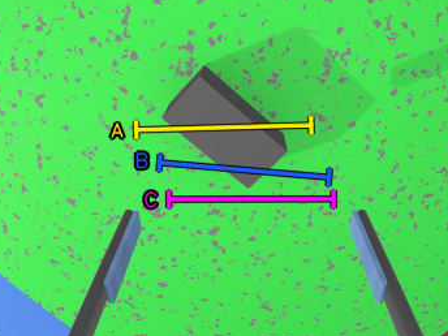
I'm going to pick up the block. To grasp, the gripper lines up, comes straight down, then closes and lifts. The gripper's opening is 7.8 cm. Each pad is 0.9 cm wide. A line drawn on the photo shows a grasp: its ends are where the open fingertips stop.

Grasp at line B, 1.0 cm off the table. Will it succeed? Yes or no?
No
